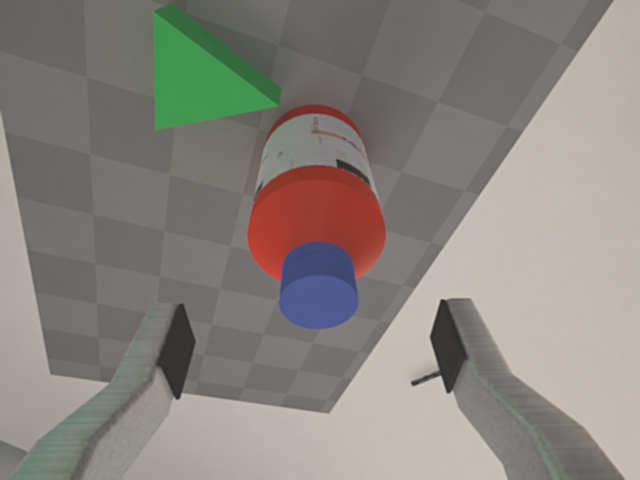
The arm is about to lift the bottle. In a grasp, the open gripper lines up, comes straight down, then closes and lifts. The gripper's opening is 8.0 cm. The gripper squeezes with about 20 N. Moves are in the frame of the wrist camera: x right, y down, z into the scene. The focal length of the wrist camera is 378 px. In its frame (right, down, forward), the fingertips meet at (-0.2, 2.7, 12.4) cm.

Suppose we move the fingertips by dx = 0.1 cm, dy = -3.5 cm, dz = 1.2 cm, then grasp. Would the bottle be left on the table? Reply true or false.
true

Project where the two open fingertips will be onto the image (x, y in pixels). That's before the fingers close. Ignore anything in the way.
(204, 217) and (426, 214)
